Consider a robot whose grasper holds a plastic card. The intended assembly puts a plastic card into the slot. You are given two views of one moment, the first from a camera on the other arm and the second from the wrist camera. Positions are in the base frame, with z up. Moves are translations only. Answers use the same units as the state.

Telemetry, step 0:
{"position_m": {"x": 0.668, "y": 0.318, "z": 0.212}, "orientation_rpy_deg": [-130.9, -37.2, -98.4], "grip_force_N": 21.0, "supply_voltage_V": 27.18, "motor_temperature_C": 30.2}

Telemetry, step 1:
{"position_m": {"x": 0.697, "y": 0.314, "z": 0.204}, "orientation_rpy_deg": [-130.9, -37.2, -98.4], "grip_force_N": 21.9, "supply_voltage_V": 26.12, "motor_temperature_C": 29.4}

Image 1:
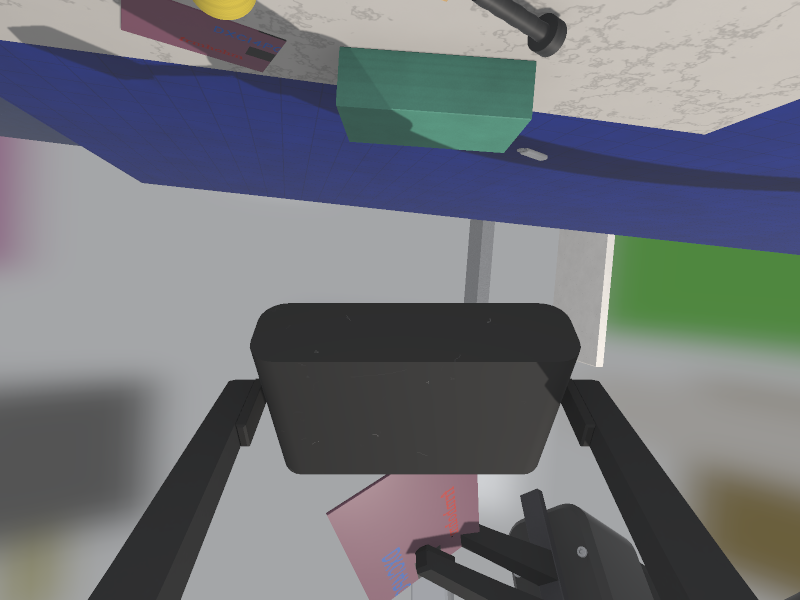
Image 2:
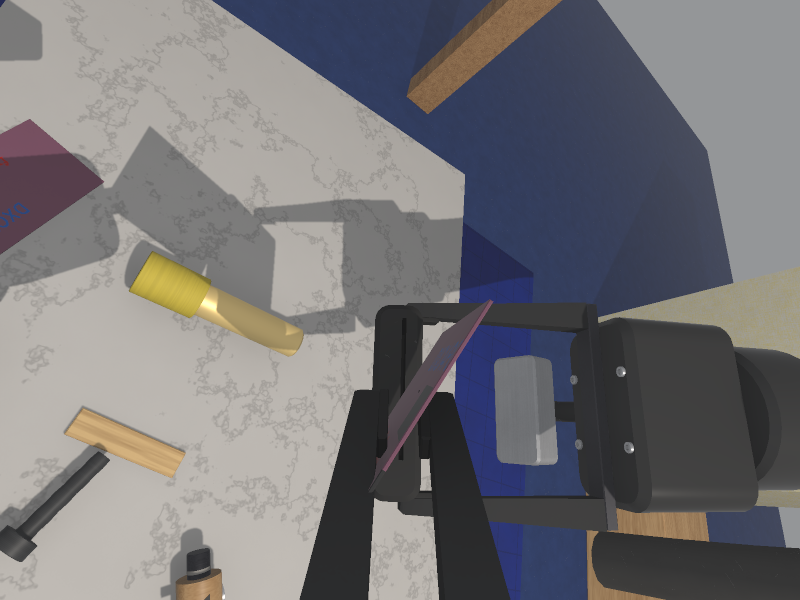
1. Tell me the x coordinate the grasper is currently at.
0.697
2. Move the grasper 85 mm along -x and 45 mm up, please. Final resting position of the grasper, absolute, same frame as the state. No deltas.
{"x": 0.612, "y": 0.314, "z": 0.249}
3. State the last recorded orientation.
[-130.9, -37.2, -98.4]
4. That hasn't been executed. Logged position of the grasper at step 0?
{"x": 0.668, "y": 0.318, "z": 0.212}
